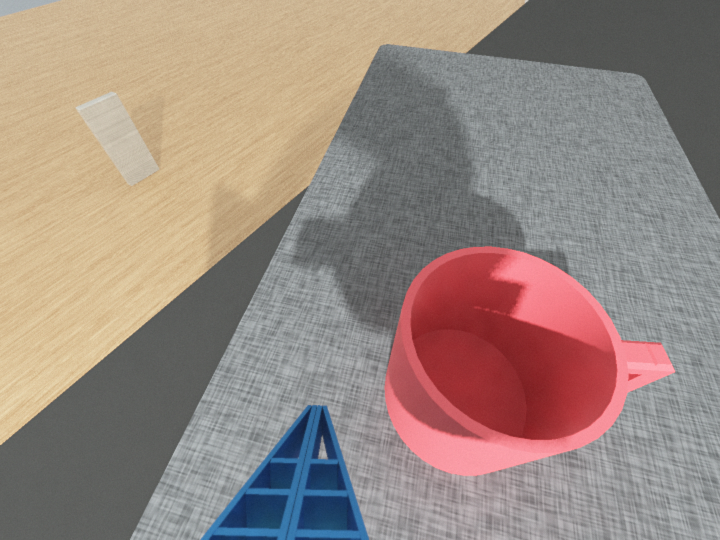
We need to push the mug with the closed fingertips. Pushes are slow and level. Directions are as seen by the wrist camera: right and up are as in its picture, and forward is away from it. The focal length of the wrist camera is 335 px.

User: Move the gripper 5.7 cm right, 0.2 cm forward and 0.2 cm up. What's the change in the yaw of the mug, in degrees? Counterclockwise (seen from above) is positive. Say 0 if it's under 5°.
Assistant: 13

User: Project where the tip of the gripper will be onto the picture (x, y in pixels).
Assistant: (472, 413)

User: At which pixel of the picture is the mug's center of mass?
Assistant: (485, 373)

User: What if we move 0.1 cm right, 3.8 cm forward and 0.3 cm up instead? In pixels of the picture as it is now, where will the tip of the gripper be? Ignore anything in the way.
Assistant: (329, 377)

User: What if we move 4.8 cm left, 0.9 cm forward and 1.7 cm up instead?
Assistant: (194, 366)
